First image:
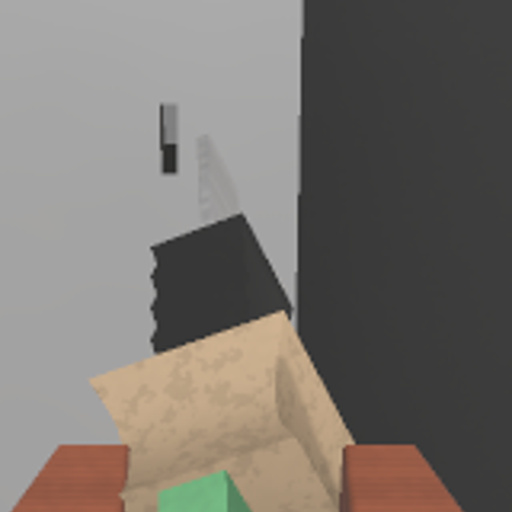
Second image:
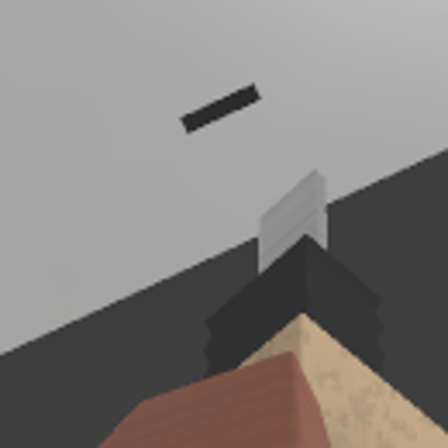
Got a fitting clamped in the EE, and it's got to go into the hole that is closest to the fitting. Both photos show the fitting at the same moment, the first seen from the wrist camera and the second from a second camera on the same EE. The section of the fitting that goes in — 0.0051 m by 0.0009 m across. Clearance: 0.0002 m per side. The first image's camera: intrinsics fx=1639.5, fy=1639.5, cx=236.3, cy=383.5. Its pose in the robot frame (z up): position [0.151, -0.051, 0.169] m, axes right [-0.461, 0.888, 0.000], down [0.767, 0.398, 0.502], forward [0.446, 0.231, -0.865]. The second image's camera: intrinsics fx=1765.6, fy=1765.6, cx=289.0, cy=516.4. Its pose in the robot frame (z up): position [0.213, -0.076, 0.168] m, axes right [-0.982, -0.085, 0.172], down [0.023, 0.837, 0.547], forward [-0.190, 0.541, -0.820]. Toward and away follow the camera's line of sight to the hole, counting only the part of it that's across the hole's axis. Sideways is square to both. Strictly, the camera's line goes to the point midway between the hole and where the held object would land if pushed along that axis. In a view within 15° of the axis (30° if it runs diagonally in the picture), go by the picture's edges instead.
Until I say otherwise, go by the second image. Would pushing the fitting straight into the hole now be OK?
No. Swing the fitting's tail end 11 deg to the right and 3 deg nearer to the camera, pivoting on its tip. Twist it 23 deg clockwise, as seen from its tail end. Move the fitting 2.1 mm to the left and 3.7 mm nearer to the camera. Then slide it straight in.

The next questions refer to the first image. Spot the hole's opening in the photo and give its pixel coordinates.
(169, 139)

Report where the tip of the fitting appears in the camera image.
(217, 162)

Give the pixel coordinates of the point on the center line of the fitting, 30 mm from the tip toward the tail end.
(233, 461)

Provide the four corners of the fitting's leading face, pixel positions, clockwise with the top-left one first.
(196, 136), (208, 131), (237, 187), (226, 192)

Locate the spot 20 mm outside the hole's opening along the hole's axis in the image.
(158, 254)

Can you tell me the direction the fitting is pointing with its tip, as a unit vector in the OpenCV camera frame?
[-0.04, -0.66, 0.75]

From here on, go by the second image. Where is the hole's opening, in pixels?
(220, 108)

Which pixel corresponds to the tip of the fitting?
(292, 197)

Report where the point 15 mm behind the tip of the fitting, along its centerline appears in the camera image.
(293, 326)

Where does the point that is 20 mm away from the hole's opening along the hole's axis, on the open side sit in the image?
(268, 230)

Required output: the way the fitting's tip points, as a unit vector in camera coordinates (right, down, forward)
[0.00, -0.64, 0.77]

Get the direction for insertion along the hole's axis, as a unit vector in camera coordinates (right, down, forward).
[-0.17, -0.55, 0.82]

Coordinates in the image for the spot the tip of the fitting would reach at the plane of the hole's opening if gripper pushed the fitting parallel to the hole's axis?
(268, 143)

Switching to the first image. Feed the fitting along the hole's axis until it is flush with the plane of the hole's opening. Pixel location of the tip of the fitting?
(218, 114)

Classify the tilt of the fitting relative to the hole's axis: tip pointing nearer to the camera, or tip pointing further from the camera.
Nearer

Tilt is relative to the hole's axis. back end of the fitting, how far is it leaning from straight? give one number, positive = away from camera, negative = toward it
+11°
